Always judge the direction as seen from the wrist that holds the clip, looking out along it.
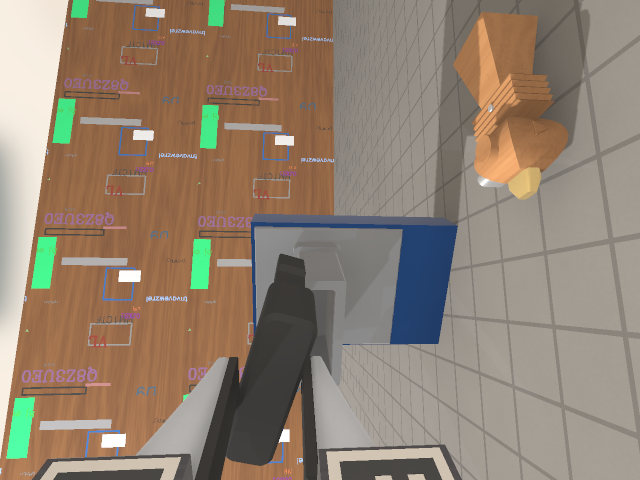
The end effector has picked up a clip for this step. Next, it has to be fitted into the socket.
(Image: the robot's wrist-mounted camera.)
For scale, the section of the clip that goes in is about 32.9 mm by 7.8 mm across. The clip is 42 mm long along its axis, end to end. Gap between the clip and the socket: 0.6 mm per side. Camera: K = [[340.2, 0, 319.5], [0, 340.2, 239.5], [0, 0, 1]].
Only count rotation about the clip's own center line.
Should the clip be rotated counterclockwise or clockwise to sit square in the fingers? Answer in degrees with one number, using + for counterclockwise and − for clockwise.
16

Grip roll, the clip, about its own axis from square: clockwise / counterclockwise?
Clockwise
